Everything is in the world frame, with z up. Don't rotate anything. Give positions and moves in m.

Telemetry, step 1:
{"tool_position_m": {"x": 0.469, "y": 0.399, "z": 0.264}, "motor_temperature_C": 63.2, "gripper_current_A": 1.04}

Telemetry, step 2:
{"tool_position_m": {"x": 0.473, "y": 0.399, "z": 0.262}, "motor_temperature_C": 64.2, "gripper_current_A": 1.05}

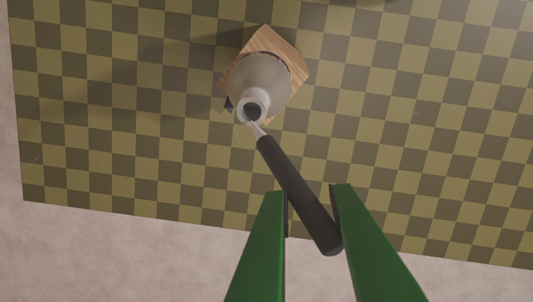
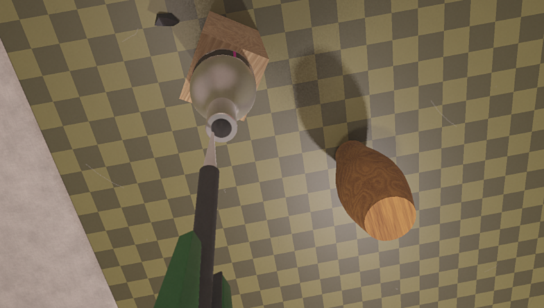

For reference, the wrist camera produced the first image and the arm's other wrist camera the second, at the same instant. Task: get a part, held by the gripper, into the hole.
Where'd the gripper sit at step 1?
{"x": 0.469, "y": 0.399, "z": 0.264}
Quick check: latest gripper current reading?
1.05 A
